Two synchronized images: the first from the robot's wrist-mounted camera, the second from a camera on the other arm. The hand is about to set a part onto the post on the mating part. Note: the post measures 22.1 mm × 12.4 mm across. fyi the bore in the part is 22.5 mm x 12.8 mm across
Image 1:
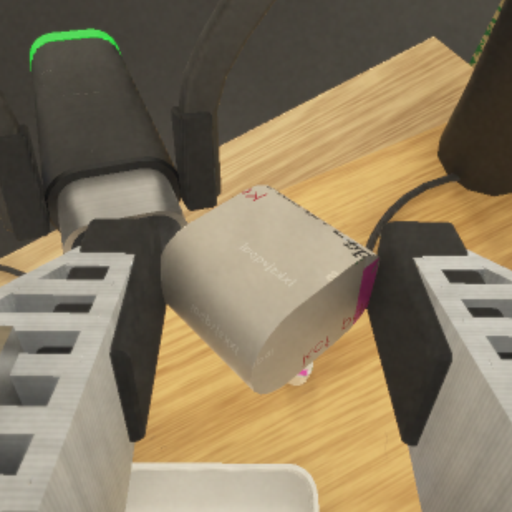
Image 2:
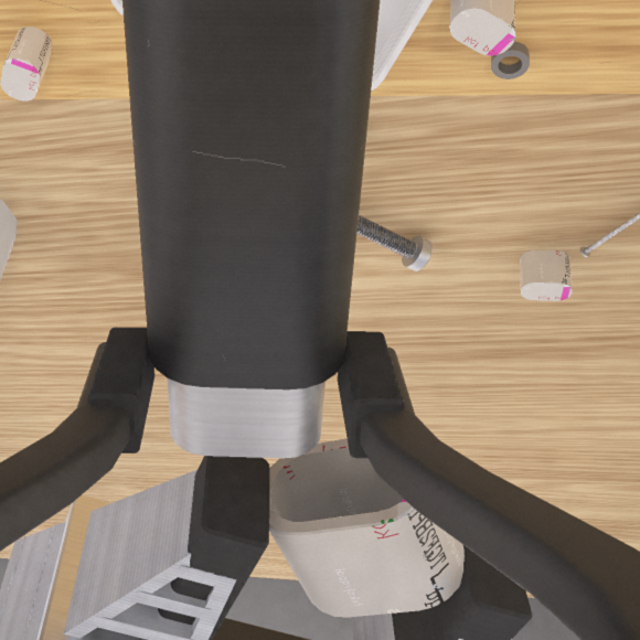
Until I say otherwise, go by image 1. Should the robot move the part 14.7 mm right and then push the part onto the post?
No. That move goes the wrong way. Swing the part's tail end 21° left and 7° towards the camera, pivoting on its leading end. Twist it 5° clockwise, as seen from its tail end. Move the part 14.7 mm left. Then guide it straight on.
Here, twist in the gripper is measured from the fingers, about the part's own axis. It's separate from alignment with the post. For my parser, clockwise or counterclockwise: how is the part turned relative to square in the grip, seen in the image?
counterclockwise
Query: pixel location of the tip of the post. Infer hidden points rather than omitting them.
[129, 245]
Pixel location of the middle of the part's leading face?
[221, 244]
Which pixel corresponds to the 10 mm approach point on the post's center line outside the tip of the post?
[139, 283]
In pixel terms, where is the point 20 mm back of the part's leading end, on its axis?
[309, 314]
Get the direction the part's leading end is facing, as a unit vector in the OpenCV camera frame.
[-0.65, -0.51, 0.56]
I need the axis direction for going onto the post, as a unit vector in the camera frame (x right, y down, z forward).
[-0.32, -0.61, 0.72]
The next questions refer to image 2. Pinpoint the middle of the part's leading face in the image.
[341, 481]
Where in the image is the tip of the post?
[245, 425]
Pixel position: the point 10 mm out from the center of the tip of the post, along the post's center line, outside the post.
[245, 472]
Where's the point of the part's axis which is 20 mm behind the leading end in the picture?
[378, 558]
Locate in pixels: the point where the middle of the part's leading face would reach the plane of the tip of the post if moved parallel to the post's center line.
[345, 443]
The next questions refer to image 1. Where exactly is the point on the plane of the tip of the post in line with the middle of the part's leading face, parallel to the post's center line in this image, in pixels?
[207, 217]
